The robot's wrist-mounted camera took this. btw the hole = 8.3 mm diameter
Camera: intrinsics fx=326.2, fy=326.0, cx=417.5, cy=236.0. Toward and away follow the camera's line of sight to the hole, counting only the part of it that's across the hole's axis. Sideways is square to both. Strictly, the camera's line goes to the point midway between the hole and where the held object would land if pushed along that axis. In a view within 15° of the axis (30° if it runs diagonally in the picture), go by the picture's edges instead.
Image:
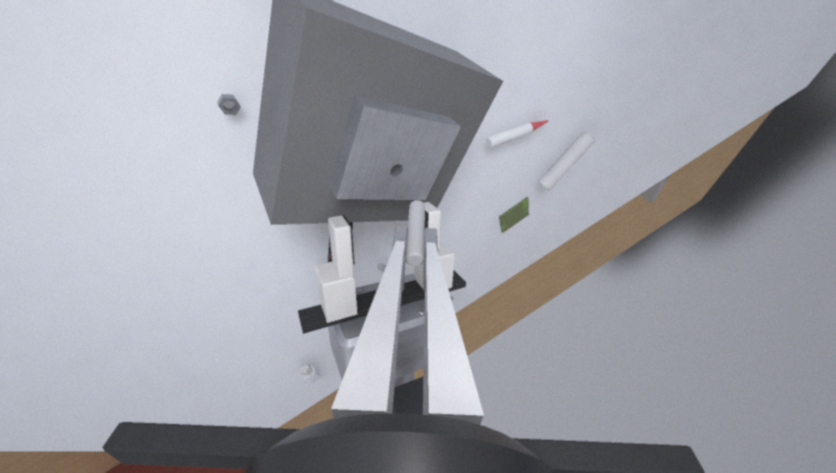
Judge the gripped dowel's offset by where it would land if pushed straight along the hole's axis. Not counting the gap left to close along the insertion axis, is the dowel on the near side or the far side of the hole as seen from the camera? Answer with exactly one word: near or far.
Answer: near

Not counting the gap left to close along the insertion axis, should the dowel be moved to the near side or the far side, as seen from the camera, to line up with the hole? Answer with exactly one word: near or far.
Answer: far

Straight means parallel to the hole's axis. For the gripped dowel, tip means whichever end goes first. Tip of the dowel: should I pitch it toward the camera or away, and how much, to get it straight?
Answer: Toward, 26°

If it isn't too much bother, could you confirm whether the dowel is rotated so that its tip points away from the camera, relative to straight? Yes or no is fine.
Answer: Yes

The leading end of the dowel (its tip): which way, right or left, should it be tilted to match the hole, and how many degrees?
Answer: Left, 20°

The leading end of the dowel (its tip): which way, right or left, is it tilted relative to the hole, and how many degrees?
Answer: Right, 20°

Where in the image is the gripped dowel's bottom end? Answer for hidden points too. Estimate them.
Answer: [417, 206]

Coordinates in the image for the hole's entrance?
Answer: [396, 170]

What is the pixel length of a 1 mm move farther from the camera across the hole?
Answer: 1.2

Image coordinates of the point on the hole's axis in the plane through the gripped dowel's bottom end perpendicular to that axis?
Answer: [430, 212]

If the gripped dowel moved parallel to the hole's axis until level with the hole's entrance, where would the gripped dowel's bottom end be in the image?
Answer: [383, 162]

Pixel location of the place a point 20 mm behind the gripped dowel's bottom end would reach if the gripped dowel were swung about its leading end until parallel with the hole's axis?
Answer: [438, 233]
